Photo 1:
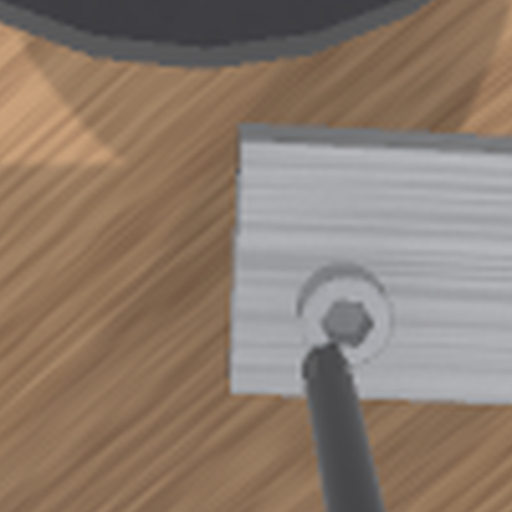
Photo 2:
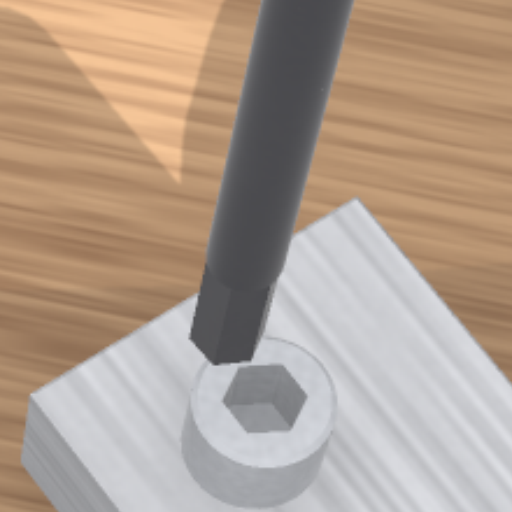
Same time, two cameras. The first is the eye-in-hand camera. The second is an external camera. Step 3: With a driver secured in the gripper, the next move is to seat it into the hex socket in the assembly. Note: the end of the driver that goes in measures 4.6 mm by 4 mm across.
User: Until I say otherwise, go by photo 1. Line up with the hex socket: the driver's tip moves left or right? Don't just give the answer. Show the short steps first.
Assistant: Leading end at (325, 363), hex socket at (347, 323)
Gap along the axis ≈ 6.9 mm
Pushed straight in, it lands at (321, 344)
Its miss has a component of 29.6 px left
Scale that way ≈ 10.28 px/mm
Offset = 29.6 / 10.28 = 2.9 mm
Answer: Right
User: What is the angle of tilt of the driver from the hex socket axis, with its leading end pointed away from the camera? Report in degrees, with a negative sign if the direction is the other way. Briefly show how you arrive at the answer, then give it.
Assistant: Leading end at (325, 363)
30 mm back along its center line: (346, 465)
If it were straight, that would be at (346, 465)
The difference has a component of 0.0 px away from the camera
At about 11.53 px/mm, that's 0.0 / 11.53 = 0.0 mm
Its back end leans asin(0.0 / 30) = 0° that way
Answer: 0
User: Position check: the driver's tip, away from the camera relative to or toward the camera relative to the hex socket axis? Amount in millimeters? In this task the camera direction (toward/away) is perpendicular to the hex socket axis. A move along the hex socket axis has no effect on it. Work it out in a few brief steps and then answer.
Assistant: Photo 1: leading end at (325, 363), hex socket at (347, 323)
Photo 2: leading end at (226, 336), hex socket at (264, 398)
Let g be the gap along the axis, d the offset away from photo 1's camera, and s the offset to the right in photo 1
s ≈ -2.9 mm
In photo 1 it looks 3.2 mm out along the axis: 0.27 g + 0.96 d + 0.02 s = 3.2
In photo 2 it looks 3.1 mm out along the axis: 0.46 g - 0.81 d - 0.37 s = 3.1
Solving: g = 6.9 mm, d = 1.4 mm
Answer: Away, 1.4 mm
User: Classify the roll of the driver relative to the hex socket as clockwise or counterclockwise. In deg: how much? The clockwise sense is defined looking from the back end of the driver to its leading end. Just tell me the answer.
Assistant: Counterclockwise, 3 degrees
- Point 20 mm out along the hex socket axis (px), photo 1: (361, 382)
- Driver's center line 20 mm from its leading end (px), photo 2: (266, 170)
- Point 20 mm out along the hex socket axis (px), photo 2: (307, 242)
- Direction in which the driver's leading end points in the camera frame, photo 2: [0.03, 0.37, 0.93]
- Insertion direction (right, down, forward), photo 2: [0.03, 0.37, 0.93]
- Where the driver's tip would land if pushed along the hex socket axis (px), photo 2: (213, 387)
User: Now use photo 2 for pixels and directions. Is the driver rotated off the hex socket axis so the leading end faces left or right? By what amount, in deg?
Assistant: 0 degrees
